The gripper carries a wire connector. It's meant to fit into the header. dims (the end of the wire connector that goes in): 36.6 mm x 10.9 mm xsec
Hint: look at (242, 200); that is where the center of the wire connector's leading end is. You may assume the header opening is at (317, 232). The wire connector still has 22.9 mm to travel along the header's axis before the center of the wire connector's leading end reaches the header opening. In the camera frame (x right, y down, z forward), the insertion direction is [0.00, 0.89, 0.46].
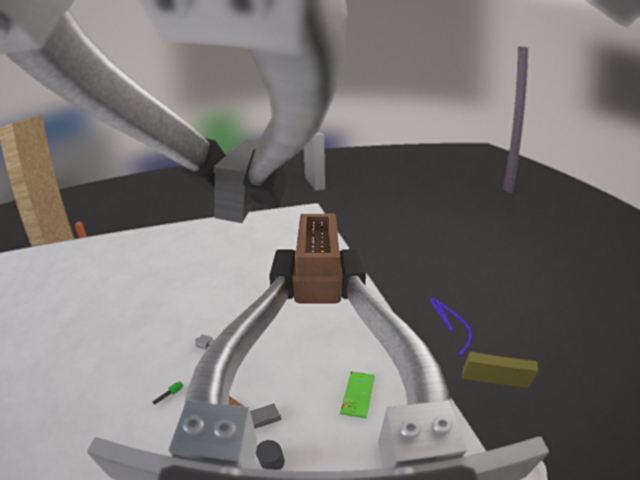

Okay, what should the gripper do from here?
Swing the wire connector's tail end 9 deg left and 5 deg to the far side, pivoting on its leading end. Turn it 5 deg counterclockwise, as seen from its tail end. Move the wire connector 0.0324 m right and 0.0116 m to the far side. Then push it straight in.

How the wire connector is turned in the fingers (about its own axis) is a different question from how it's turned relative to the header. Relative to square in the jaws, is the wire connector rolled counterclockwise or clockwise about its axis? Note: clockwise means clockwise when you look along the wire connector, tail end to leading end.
Counterclockwise
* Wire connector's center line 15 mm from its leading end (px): (244, 166)
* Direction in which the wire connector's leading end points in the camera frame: [-0.16, 0.85, 0.51]
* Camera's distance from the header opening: 15.4 cm
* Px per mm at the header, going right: 2.1
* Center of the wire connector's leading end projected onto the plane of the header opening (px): (247, 248)
